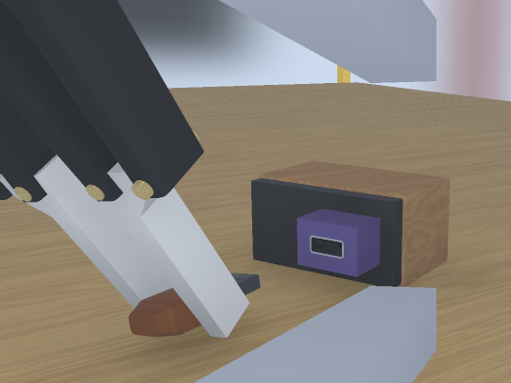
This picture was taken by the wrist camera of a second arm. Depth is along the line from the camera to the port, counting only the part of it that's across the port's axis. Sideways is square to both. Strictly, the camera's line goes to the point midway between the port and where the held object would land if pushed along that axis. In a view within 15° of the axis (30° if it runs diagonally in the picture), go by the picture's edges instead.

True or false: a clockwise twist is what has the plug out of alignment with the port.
False

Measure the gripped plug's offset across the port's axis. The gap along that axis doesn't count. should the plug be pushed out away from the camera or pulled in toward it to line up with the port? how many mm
pulled in toward the camera, 14.0 mm

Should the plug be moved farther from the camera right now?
No

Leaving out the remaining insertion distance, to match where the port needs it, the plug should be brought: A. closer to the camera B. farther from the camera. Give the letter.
A
